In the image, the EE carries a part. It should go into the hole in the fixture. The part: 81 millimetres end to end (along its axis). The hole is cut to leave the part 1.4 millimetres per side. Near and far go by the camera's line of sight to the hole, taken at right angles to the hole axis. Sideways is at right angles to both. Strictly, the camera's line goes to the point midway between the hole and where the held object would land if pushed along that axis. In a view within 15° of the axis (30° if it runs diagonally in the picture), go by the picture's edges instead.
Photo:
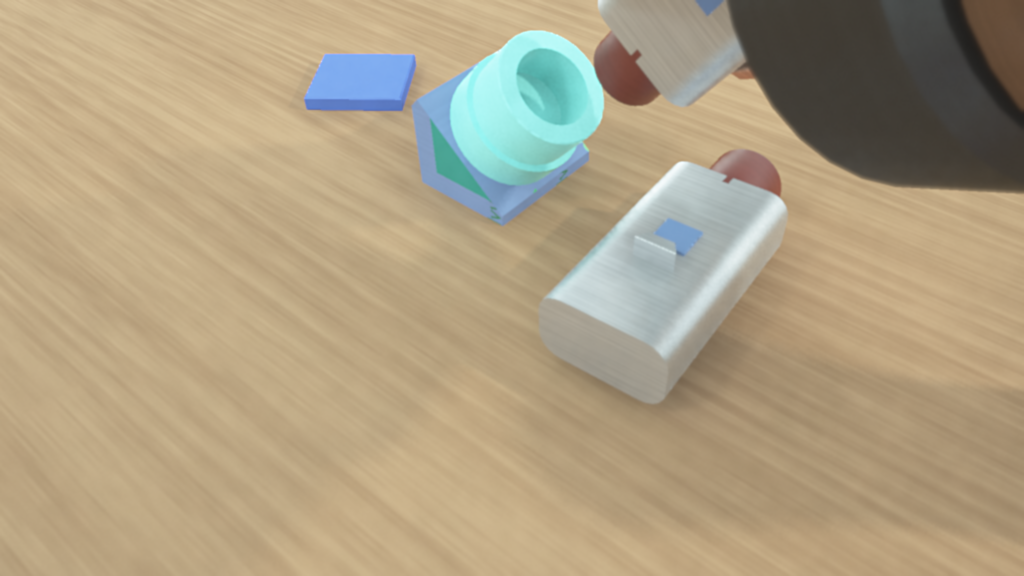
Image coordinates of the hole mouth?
(552, 86)

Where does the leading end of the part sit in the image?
(625, 72)

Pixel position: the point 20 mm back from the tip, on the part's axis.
(668, 31)

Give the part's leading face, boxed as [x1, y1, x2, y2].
[593, 39, 657, 106]

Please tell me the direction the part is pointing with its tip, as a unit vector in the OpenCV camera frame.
[-0.41, 0.29, 0.86]

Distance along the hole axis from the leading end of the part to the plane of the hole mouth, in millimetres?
20 mm

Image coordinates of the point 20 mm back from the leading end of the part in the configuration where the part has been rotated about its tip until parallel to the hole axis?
(672, 35)

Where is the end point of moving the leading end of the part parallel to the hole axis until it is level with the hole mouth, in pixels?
(586, 104)

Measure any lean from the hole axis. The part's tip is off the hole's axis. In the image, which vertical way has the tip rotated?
Down

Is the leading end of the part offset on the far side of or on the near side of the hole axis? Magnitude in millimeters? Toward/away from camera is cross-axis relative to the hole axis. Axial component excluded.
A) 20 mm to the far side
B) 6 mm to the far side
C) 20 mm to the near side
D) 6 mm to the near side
B

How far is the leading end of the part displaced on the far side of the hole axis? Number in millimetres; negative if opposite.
+6

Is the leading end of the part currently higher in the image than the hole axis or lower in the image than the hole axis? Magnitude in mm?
10 mm lower
